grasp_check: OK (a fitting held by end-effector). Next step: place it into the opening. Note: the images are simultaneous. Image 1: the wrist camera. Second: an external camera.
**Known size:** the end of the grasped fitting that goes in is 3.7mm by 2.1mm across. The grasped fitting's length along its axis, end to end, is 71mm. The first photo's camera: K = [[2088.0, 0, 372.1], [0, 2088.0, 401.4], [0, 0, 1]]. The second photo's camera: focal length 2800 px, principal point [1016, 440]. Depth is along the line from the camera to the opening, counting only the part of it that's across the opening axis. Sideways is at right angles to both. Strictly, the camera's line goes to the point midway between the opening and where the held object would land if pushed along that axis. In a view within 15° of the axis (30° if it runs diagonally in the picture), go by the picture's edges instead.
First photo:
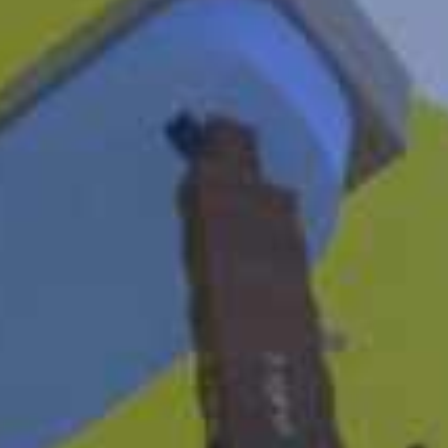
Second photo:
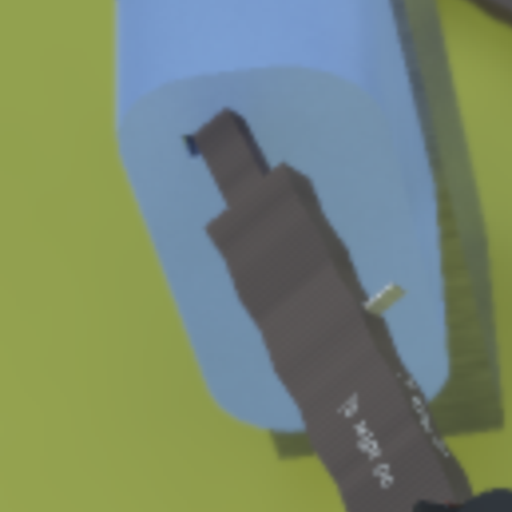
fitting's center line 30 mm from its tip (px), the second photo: [360, 405]
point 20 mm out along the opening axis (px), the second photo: [219, 341]
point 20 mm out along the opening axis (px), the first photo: [157, 220]
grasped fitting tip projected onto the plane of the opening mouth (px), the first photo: [228, 127]
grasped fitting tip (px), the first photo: [227, 130]
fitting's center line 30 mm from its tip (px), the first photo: [262, 371]
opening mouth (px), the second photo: [215, 144]
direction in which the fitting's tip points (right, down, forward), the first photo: [-0.13, -0.62, 0.77]
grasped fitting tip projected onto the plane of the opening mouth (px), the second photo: [217, 118]
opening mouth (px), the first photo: [191, 142]
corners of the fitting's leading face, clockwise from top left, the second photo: [191, 135], [226, 105], [243, 116], [208, 145]

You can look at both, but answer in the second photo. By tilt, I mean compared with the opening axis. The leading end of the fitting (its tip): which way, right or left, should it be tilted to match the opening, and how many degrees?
Right, 19.0°
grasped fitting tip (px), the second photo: [217, 125]

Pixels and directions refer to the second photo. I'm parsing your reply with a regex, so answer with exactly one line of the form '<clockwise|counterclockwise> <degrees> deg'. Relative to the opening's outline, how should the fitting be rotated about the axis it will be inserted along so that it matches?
clockwise 28.3 deg
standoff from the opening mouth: 0.08 cm

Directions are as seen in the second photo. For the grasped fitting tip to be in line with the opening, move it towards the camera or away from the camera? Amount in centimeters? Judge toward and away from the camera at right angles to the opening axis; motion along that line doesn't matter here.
away, 0.31 cm
